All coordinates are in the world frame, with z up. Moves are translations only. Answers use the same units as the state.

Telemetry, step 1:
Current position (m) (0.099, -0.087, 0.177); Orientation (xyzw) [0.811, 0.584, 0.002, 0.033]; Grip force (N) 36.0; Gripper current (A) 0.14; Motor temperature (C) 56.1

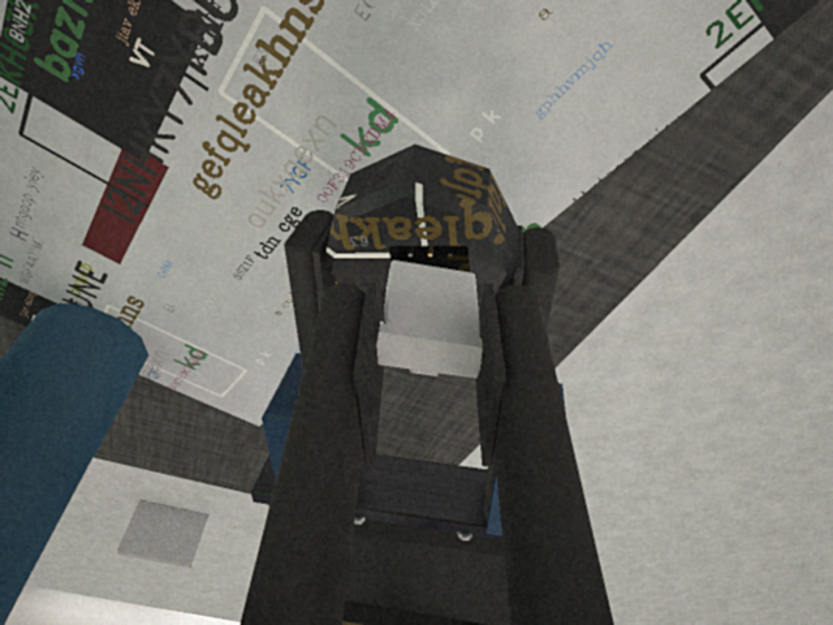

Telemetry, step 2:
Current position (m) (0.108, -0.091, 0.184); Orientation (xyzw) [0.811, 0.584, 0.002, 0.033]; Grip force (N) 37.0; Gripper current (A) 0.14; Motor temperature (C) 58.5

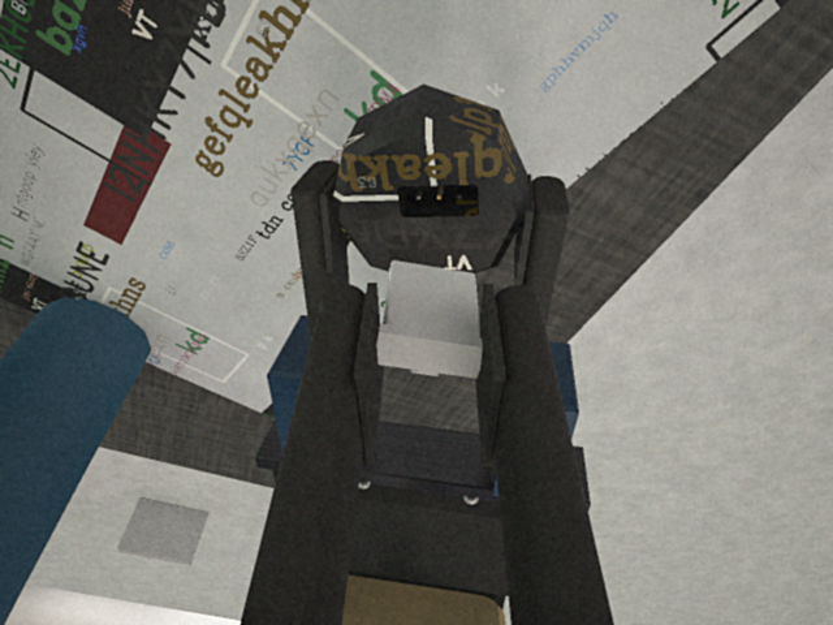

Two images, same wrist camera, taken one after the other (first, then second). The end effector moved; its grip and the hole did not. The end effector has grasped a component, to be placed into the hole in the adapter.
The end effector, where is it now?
(0.108, -0.091, 0.184)
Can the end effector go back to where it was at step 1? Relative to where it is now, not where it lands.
(-0.009, 0.004, -0.007)
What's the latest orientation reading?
[0.811, 0.584, 0.002, 0.033]
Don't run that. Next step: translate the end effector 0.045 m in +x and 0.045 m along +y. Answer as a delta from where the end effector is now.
(0.045, 0.045, 0.000)
